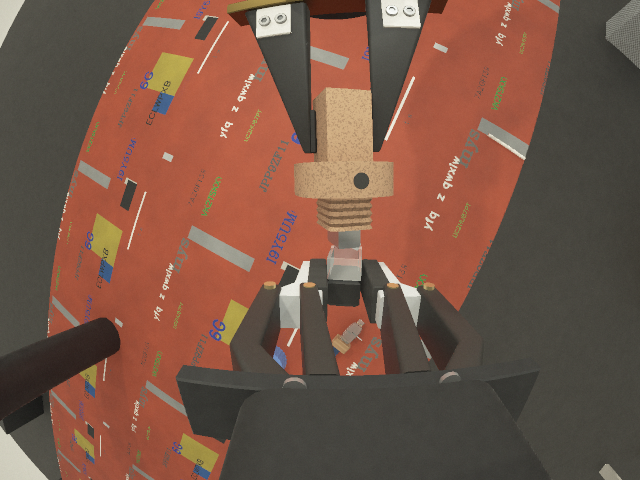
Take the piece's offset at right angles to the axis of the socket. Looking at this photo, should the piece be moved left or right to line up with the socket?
It should be moved right.
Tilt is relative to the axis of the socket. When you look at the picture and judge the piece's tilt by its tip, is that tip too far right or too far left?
The tip is too far right.
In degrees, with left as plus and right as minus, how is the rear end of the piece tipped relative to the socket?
+2.5°
